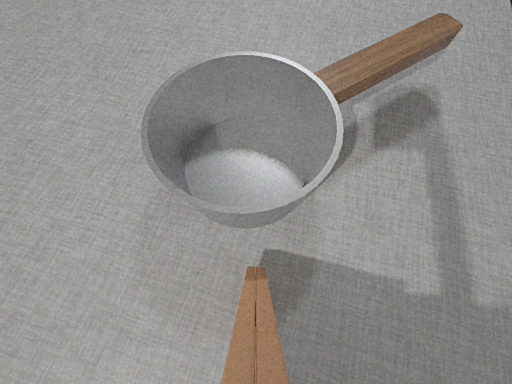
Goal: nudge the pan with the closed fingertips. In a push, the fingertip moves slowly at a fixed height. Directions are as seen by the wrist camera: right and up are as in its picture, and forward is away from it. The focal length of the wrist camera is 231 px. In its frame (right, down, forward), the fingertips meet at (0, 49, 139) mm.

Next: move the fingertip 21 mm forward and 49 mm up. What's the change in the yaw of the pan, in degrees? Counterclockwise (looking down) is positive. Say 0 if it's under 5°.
0

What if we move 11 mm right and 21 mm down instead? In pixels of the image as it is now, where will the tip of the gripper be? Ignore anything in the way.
(274, 309)
